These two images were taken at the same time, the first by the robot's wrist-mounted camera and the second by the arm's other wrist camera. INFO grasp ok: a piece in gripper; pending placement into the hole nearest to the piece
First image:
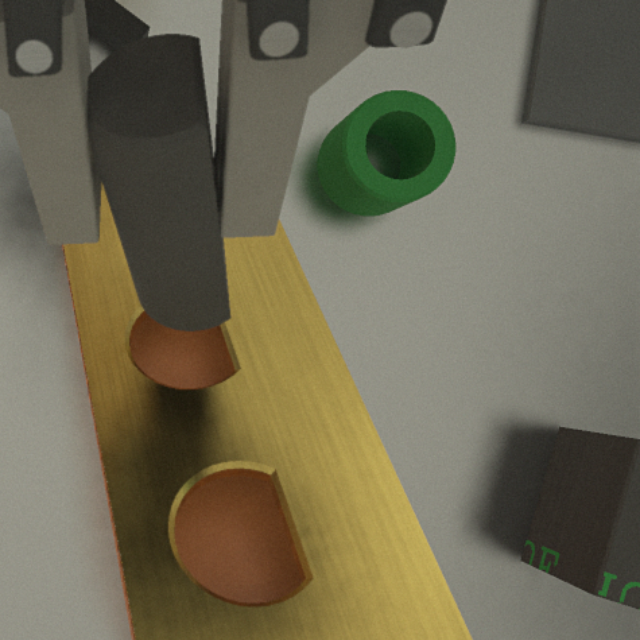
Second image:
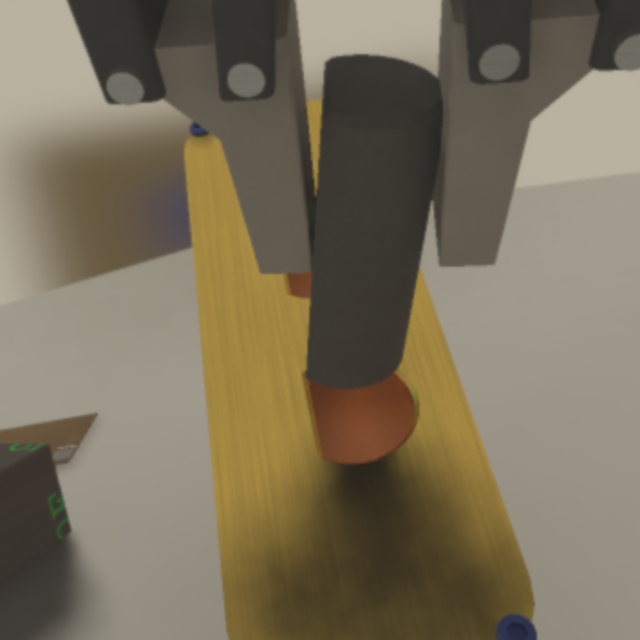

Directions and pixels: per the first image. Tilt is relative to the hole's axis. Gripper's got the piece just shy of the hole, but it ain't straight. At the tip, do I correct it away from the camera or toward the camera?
Toward

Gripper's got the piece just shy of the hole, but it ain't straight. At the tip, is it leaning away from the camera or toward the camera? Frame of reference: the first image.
Away

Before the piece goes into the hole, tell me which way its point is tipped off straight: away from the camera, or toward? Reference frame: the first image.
Away

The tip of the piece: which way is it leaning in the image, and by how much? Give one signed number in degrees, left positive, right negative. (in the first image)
-7°

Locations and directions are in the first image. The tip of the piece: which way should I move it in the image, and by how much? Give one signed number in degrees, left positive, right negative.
7°

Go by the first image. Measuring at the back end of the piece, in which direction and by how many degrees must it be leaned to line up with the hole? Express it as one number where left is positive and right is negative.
-7°

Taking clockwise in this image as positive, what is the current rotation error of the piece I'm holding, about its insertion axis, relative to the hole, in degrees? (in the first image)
+11°

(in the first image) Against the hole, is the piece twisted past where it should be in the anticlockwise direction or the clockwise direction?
clockwise

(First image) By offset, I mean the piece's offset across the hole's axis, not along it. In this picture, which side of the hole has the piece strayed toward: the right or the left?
It has strayed toward the right.
